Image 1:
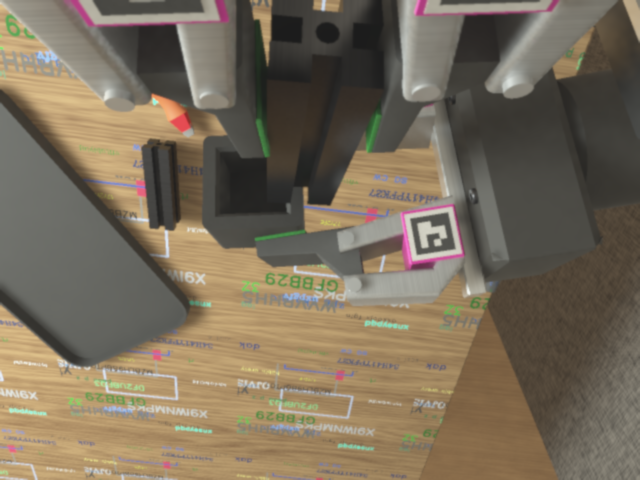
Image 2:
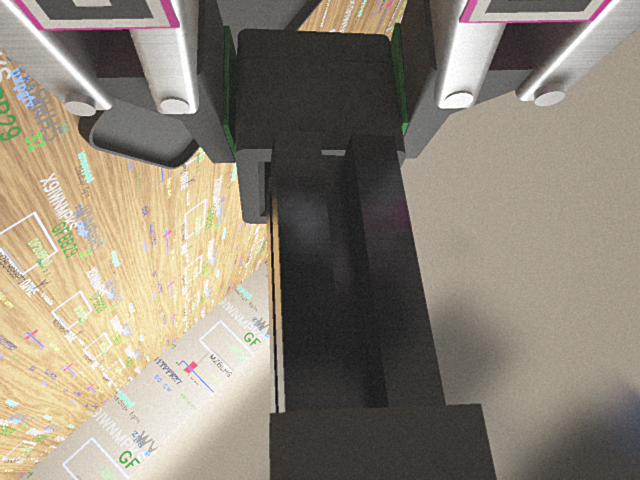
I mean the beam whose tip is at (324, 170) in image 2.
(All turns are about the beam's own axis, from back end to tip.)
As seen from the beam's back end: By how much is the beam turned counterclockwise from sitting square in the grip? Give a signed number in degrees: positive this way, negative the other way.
-4

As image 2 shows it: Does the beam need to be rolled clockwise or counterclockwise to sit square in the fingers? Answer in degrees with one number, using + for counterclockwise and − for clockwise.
4
